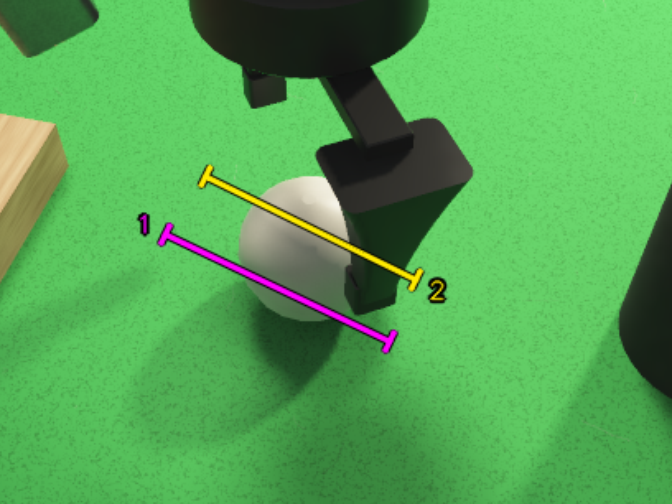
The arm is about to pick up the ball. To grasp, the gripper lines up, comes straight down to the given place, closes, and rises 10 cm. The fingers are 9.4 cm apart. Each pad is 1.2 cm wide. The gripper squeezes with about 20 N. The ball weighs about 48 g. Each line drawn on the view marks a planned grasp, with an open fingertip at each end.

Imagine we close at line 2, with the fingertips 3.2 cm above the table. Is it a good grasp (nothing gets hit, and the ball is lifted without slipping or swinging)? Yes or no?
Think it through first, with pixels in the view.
Open fingertips: (205, 176) and (415, 279)
Way in: clear.
The fingers overlap it by 2.2 cm from their tips.
Width at the pads: 5.1 cm
Once gripped, the pads press on it about 10° from head-on.
Weight: about 48 g
Center of mass: (310, 249), 0.5 cm horizontally from the middle of where it's gripped
The pads can hold that.
Answer: Yes
